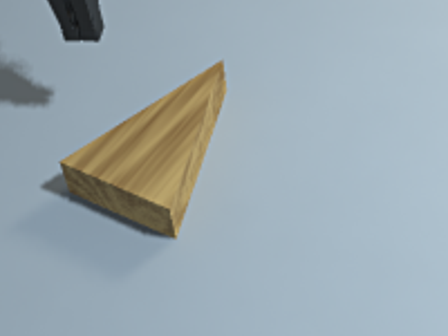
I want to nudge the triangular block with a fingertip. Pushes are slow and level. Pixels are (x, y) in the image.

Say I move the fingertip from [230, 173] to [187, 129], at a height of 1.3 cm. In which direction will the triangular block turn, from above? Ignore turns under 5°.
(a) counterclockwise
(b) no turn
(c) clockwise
a
